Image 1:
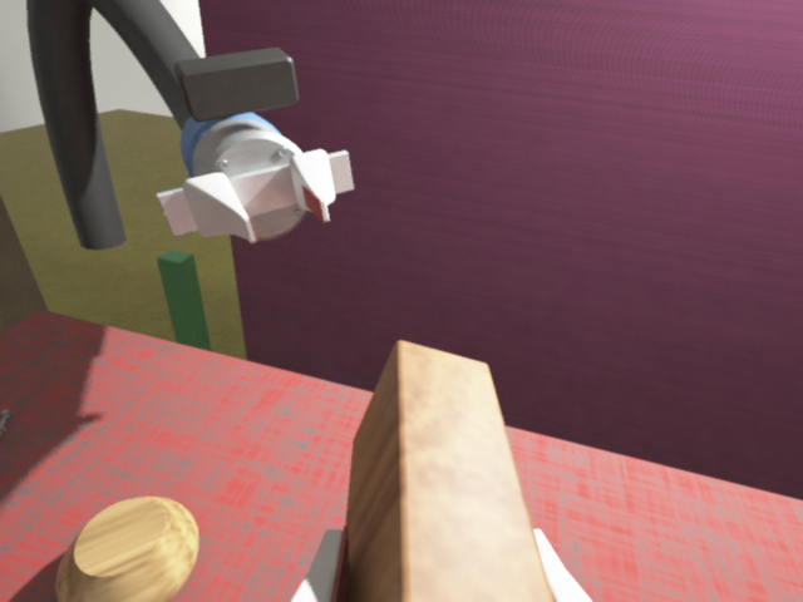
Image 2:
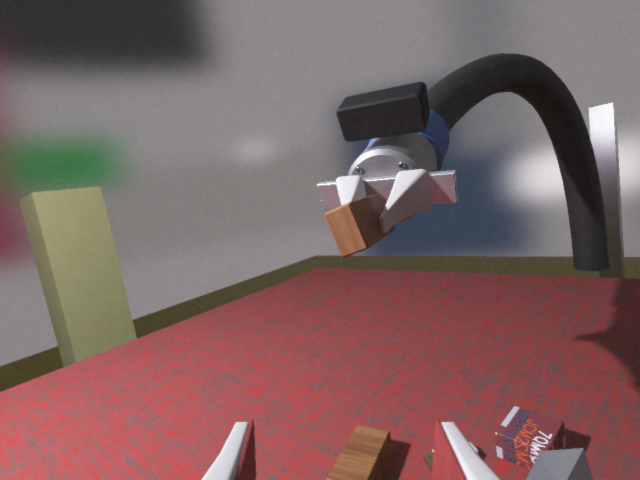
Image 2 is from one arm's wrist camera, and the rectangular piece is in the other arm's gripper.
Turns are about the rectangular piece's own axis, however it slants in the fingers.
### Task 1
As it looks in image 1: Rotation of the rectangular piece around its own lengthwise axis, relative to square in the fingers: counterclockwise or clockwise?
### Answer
clockwise
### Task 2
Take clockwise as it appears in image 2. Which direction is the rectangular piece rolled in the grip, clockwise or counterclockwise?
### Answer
counterclockwise
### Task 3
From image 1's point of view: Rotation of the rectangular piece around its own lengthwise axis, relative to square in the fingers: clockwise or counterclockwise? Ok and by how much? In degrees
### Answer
20° clockwise
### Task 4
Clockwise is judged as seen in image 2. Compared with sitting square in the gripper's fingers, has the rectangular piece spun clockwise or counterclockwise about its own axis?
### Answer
counterclockwise
